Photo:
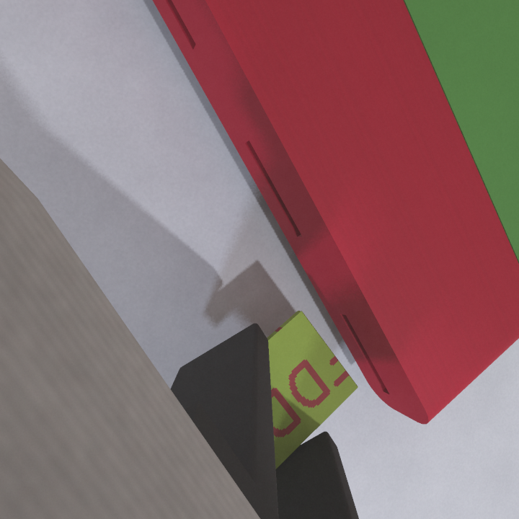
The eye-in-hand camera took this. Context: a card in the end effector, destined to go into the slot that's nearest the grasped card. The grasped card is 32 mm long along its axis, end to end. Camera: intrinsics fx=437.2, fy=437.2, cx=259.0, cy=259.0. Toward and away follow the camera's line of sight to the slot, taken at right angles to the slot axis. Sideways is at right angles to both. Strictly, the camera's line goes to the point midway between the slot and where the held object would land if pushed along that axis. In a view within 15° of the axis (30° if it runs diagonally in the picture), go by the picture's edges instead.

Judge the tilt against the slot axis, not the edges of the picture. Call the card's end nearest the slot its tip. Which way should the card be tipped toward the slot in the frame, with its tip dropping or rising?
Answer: dropping
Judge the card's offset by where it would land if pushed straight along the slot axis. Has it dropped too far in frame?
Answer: No
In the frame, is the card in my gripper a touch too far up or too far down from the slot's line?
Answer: up
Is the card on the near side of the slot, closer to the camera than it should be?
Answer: Yes
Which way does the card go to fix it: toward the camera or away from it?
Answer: Away from the camera, 3.8 mm.
